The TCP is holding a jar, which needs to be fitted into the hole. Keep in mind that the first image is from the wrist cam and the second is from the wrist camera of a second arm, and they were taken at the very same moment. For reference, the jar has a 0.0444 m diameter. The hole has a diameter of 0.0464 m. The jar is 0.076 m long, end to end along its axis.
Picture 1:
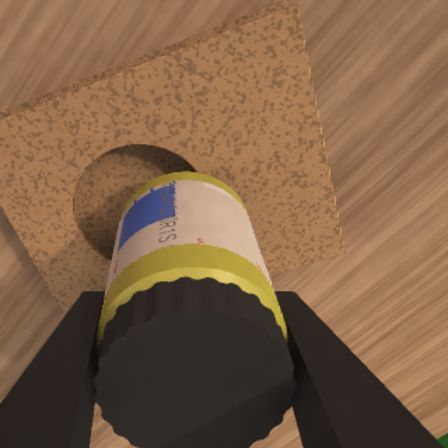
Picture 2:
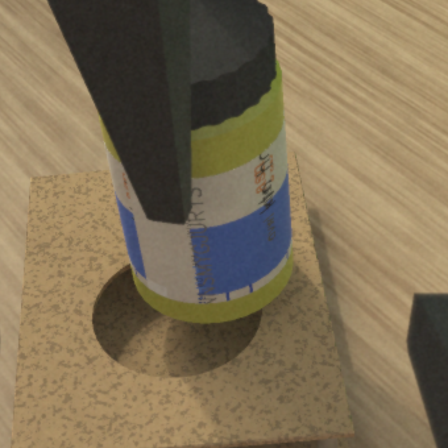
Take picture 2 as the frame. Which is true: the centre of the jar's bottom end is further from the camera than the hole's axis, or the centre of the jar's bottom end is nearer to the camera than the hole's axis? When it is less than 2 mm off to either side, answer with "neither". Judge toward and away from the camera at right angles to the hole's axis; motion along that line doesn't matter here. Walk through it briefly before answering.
Picture 2: leading end at [213, 268], hole at [176, 310]
Picture 1: leading end at [184, 232], hole at [141, 210]
Let g be the gap along the axis, d the offset away from picture 2's camera, and s the offset to the right in picture 2
s ≈ 11.2 mm
In picture 2 it looks 10.4 mm out along the axis: 0.67 g + 0.74 d - 0.02 s = 10.4
In picture 1 it looks 5.7 mm out along the axis: 0.44 g - 0.41 d + 0.8 s = 5.7
Solving: g = 3.2 mm, d = 11.4 mm
Final answer: further

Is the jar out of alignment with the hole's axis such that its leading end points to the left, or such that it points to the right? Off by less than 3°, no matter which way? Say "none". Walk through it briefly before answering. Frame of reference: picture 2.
Leading end at [213, 268]
50 mm back along its center line: [193, 124]
If it were straight, that would be at [201, 125]
The difference has a component of 8.4 px to the left
At about 4.11 px/mm, that's 8.4 / 4.11 = 2.0 mm
Its rear end leans asin(2.0 / 50) = 2° that way, so its leading end points to the right
Final answer: none

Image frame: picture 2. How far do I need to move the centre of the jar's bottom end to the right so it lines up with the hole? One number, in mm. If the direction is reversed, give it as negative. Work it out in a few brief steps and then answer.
Leading end at [213, 268], hole at [176, 310]
Gap along the axis ≈ 3.2 mm
Pushed straight in, it lands at [213, 276]
Its miss has a component of 40.5 px to the right
Scale that way ≈ 3.63 px/mm
Offset = 40.5 / 3.63 = 11.2 mm
Final answer: -11.2

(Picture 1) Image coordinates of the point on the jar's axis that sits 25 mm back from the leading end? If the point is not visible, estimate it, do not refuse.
[186, 269]

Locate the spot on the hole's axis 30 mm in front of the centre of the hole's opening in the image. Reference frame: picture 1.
[136, 256]

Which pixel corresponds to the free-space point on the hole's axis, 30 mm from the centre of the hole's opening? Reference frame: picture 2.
[166, 230]

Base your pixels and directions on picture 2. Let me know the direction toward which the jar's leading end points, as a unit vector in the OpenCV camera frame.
[0.14, 0.71, 0.69]

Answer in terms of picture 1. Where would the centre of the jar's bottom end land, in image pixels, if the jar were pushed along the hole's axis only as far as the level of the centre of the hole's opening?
[183, 228]

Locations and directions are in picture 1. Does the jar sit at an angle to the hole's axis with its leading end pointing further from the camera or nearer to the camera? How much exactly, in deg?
2° further

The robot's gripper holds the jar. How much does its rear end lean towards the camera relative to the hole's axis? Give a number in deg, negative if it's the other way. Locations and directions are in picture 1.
2

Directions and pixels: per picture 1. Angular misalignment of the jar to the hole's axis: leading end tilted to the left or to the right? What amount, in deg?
0°
